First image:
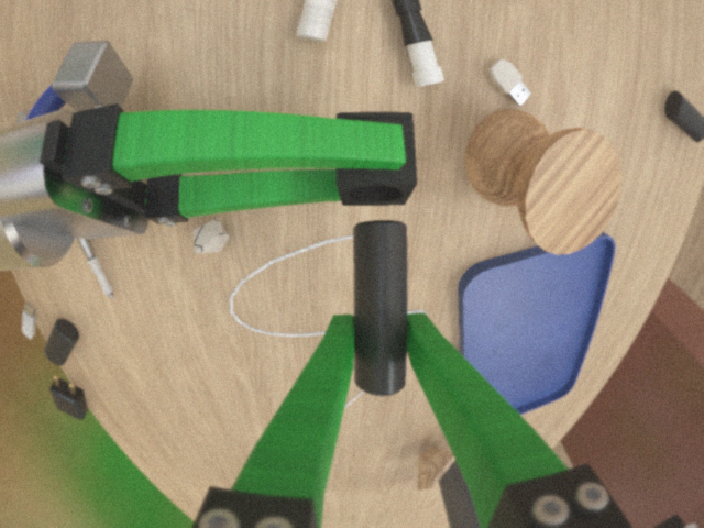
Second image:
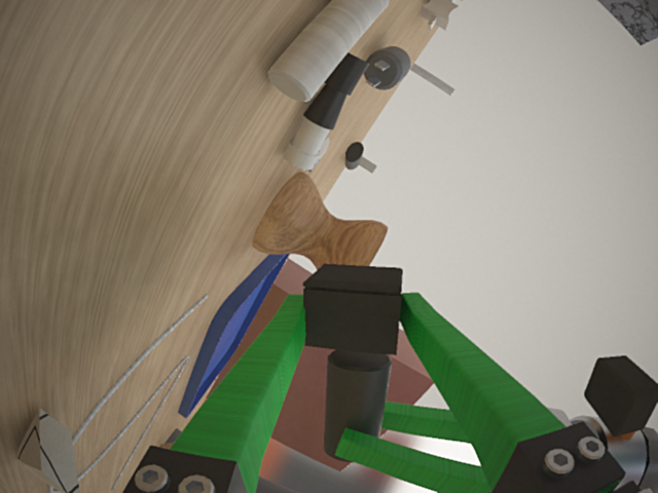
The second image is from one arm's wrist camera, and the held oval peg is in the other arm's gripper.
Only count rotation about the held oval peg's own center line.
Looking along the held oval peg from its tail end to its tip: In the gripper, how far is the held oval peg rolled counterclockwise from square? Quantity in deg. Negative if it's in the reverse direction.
-4.5
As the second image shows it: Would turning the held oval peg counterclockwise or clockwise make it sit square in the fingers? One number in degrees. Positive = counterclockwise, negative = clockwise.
-4.5
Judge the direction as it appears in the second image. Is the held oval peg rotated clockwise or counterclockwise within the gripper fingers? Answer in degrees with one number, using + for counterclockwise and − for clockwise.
+4.5
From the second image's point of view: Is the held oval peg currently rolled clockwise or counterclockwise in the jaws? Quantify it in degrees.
counterclockwise, 4.5 deg
